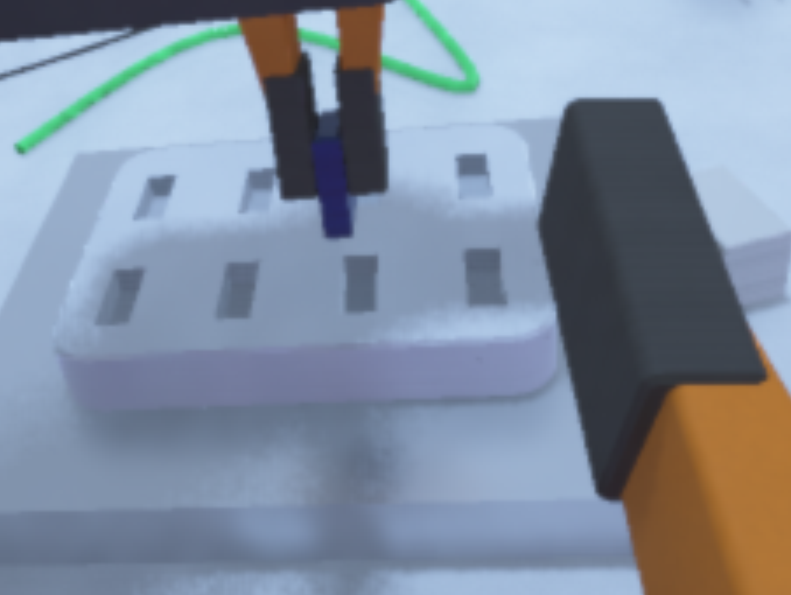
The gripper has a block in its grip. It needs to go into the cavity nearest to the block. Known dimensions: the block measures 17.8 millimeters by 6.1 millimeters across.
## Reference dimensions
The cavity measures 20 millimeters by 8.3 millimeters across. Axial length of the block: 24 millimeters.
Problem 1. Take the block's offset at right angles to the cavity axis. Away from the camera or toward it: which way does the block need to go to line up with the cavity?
toward
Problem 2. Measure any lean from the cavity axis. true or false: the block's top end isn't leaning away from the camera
false
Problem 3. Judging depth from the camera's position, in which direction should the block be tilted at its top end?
Toward the camera's position
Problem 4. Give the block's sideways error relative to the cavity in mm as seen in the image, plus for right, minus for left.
-2 mm
